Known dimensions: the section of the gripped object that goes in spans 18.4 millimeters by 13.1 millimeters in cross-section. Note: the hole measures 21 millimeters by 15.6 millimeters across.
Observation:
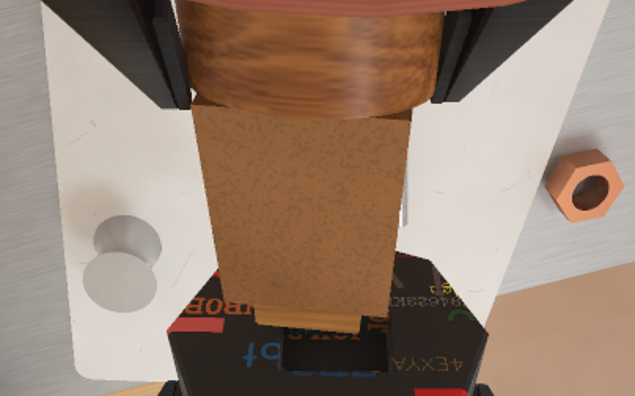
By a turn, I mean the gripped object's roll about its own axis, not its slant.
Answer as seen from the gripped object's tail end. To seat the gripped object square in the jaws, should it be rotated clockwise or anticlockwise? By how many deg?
Anticlockwise, 11.5 deg

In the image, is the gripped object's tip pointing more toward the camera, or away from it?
Away

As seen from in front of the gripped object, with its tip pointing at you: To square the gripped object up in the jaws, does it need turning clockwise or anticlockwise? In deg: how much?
Clockwise, 11.5 deg
